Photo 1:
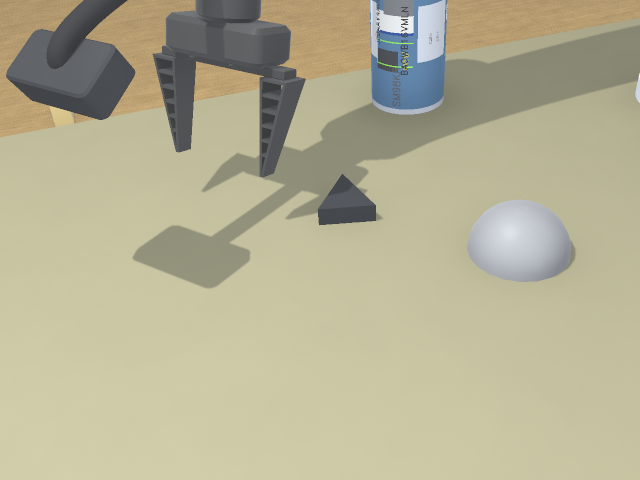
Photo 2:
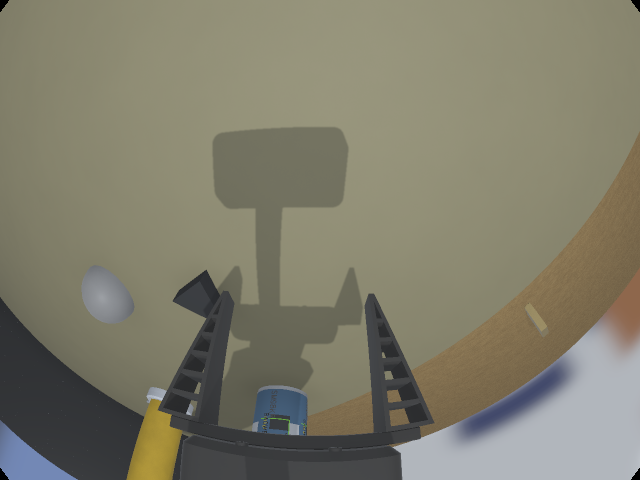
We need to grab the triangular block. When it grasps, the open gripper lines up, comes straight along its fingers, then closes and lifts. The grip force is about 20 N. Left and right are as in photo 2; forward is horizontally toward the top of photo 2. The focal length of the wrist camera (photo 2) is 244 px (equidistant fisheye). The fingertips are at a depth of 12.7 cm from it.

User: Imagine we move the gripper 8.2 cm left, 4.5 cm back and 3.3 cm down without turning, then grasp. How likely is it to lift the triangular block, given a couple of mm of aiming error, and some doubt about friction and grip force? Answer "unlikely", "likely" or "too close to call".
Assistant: likely

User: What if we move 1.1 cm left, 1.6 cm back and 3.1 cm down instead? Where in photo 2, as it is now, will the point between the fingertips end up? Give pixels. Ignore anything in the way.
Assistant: (286, 284)

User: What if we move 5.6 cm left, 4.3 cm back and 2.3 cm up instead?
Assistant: (212, 369)

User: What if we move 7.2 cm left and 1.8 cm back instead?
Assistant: (188, 315)

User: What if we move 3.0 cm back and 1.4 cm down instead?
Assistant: (301, 316)

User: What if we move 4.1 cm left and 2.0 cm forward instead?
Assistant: (215, 268)

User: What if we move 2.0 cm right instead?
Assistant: (334, 300)
